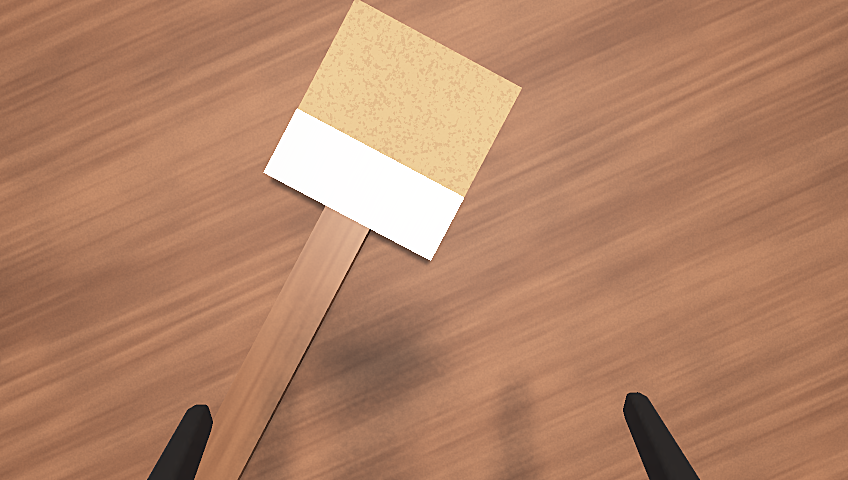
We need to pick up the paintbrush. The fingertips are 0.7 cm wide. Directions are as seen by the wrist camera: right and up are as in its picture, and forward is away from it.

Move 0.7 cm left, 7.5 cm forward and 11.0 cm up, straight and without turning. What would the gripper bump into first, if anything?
Nothing
